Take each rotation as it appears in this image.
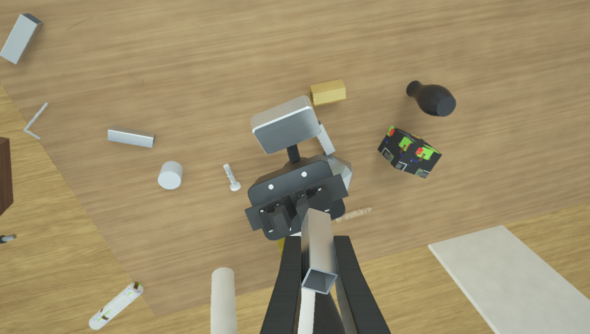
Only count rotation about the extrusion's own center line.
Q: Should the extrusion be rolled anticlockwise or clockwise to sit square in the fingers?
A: anticlockwise
